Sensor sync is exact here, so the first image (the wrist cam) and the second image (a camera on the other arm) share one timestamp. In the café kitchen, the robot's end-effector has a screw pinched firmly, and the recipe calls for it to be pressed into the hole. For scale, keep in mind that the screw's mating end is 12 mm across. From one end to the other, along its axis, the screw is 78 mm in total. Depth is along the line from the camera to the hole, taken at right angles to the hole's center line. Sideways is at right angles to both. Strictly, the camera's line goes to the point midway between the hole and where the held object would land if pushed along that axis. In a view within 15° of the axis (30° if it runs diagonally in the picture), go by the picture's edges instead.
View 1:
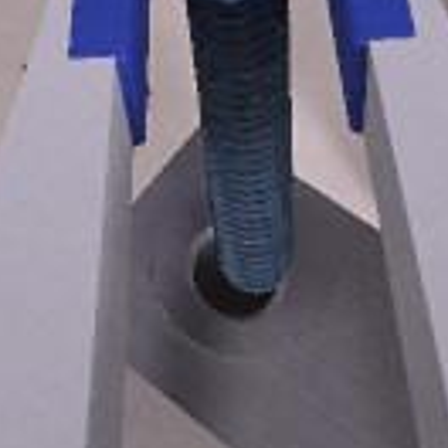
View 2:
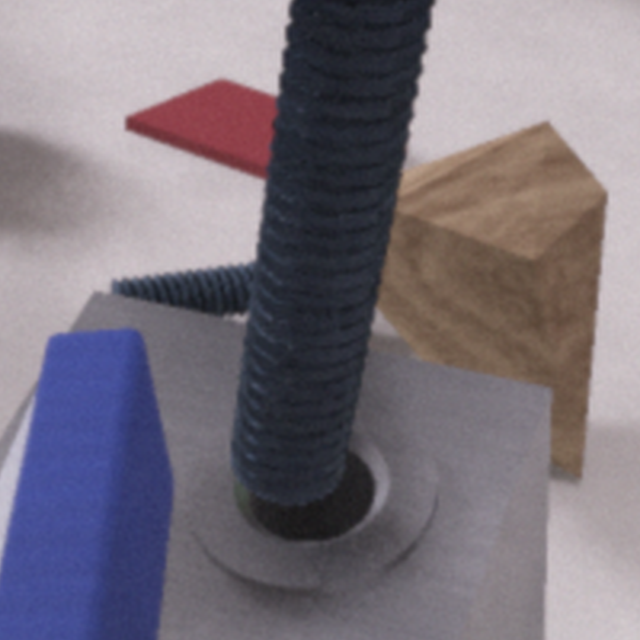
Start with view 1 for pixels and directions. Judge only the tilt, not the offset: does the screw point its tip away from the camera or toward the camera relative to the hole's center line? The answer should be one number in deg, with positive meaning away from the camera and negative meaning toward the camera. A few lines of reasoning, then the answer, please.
Tip at (255, 256)
50 mm back along its center line: (240, 44)
If it were straight, that would be at (331, 41)
The difference has a component of 27.8 px toward the camera
At about 6.21 px/mm, that's 27.8 / 6.21 = 4.5 mm
Its tail end leans asin(4.5 / 50) = 5° that way, so its tip points away from the camera
Answer: 5

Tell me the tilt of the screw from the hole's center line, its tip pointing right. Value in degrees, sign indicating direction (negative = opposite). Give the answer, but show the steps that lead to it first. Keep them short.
Tip at (255, 256)
50 mm back along its center line: (240, 44)
If it were straight, that would be at (331, 41)
The difference has a component of 84.0 px left
At about 8.53 px/mm, that's 84.0 / 8.53 = 9.8 mm
Its tail end leans asin(9.8 / 50) = 11° that way, so its tip points right
Answer: 11

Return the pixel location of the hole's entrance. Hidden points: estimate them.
(236, 269)

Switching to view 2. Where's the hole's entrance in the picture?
(311, 482)

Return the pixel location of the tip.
(286, 464)

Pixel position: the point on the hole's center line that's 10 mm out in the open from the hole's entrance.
(302, 419)

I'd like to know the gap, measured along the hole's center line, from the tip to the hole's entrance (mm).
4.0 mm

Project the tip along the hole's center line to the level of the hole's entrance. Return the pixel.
(290, 488)

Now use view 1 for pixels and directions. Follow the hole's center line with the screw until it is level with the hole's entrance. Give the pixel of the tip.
(251, 269)
